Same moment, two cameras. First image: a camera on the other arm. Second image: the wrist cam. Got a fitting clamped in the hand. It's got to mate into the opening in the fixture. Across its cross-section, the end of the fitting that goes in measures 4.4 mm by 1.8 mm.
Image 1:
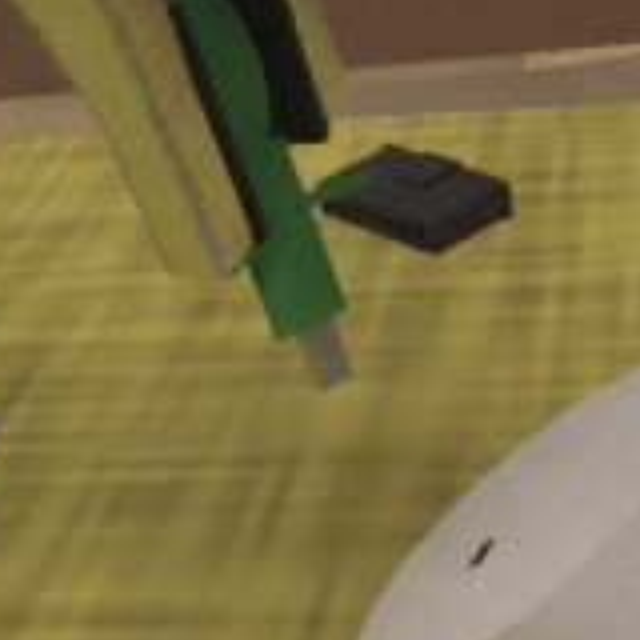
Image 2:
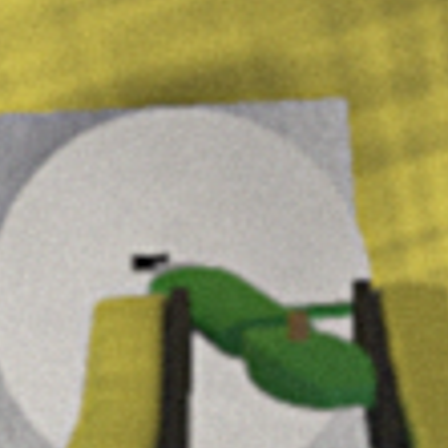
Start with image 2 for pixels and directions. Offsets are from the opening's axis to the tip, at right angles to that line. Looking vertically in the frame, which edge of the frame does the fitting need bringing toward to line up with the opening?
The top edge

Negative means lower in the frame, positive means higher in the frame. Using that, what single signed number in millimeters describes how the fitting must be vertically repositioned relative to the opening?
+1.2 mm

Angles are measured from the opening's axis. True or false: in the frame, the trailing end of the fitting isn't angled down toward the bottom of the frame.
False

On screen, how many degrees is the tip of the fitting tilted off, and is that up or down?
16°, up

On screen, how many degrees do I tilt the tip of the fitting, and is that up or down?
16°, down

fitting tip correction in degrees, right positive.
14

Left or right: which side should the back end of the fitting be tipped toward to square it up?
Left
